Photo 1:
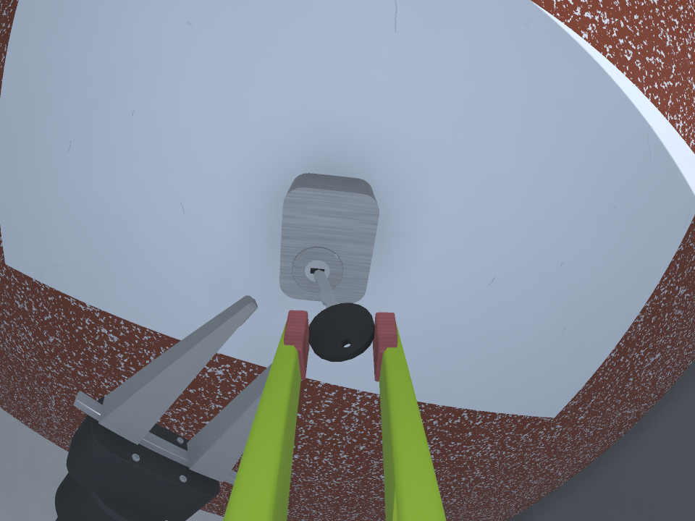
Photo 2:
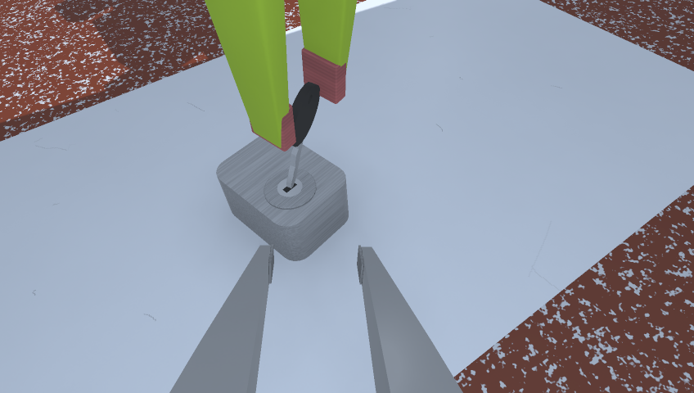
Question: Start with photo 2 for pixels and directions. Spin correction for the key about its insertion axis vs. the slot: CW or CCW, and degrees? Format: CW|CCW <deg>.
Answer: CW 23
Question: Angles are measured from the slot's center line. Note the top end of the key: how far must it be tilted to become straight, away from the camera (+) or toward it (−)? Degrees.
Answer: -4°
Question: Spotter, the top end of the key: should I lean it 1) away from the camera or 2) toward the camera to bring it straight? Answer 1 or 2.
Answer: 2
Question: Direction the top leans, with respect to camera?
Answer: Away from the camera.
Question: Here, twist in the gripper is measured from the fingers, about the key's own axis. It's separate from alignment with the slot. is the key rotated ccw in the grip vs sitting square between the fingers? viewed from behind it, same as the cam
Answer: yes
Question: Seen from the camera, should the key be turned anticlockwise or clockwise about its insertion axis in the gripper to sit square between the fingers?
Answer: Clockwise
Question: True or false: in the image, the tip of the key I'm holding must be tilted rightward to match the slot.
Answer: True
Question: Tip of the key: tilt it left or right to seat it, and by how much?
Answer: Right by 17°
